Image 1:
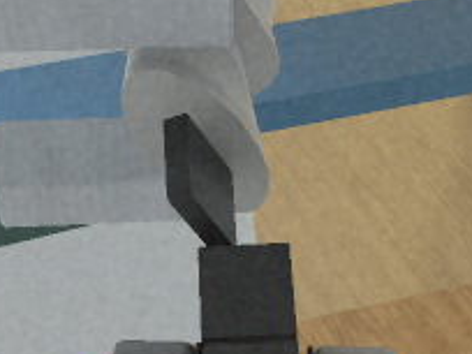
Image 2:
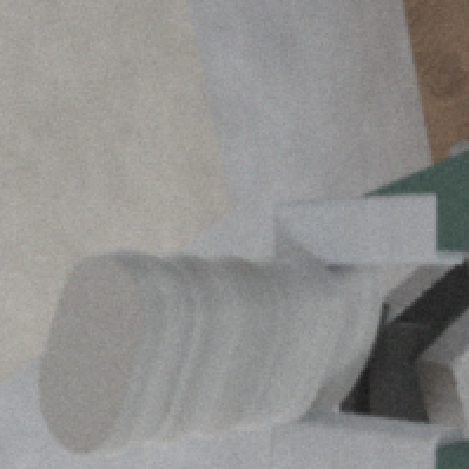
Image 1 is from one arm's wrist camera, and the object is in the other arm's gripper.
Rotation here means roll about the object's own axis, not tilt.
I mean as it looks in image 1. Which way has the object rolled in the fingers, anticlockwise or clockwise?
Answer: anticlockwise
